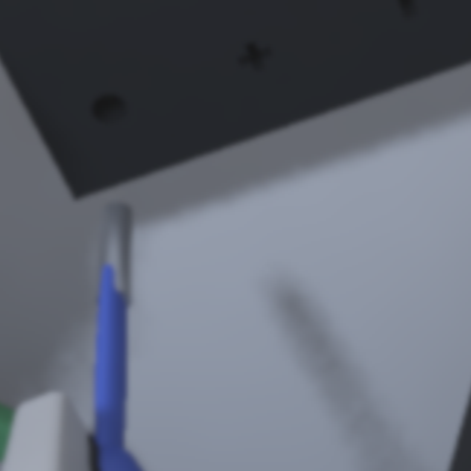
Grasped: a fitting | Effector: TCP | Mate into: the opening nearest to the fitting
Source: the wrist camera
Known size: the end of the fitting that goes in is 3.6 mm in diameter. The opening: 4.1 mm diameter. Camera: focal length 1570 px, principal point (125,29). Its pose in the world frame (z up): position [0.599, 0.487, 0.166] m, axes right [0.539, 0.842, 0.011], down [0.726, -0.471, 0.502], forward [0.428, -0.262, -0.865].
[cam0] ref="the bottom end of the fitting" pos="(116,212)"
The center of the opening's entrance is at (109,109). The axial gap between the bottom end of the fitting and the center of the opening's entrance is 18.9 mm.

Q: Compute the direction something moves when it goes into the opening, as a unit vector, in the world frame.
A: [0.00, 0.00, -1.00]
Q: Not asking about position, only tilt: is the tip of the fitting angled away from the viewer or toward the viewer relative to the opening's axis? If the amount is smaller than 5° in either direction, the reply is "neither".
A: toward
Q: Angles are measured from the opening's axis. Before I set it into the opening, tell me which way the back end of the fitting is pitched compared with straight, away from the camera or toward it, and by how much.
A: Away from the camera by 11°
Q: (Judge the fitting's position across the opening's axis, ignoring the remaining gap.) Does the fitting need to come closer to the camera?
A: Yes.
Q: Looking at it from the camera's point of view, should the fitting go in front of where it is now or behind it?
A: front
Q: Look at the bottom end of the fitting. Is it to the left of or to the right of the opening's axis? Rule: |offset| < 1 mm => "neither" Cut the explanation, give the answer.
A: neither
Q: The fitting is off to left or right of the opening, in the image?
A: Right
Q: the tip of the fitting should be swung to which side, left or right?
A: left
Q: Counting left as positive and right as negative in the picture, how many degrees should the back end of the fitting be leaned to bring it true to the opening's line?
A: -2°
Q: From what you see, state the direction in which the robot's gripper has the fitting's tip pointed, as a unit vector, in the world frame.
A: [-0.15, 0.13, -0.98]
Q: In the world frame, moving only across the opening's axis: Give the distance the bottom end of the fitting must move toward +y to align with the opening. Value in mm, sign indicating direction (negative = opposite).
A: 0
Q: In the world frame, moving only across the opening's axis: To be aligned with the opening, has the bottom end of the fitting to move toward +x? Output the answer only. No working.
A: no
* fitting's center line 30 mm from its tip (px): (108,455)
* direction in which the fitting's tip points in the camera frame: [0.02, -0.66, 0.75]
